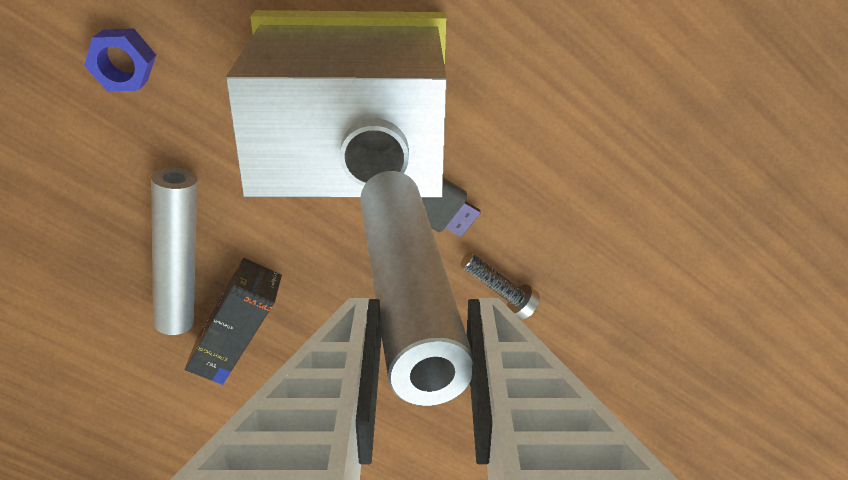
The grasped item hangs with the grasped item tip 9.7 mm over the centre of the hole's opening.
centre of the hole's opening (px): (374, 157)
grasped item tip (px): (390, 198)
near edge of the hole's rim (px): (375, 130)
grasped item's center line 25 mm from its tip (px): (401, 243)
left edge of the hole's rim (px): (344, 156)
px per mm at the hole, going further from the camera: 3.1
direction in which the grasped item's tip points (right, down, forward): [-0.15, -0.51, 0.85]
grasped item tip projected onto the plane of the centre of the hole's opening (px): (390, 182)
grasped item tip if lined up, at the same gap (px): (373, 173)
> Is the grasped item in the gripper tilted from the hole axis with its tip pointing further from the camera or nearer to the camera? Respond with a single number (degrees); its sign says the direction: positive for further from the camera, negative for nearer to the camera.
2.6
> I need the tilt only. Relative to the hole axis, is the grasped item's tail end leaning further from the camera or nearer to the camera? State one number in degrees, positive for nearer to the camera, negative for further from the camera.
2.6
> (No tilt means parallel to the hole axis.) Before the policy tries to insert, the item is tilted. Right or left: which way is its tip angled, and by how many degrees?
Left, 7.0 degrees
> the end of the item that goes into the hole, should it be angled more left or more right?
right
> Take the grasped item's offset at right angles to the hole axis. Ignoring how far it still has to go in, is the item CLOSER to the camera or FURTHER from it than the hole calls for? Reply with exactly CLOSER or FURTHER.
FURTHER
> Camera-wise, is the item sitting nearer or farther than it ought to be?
farther
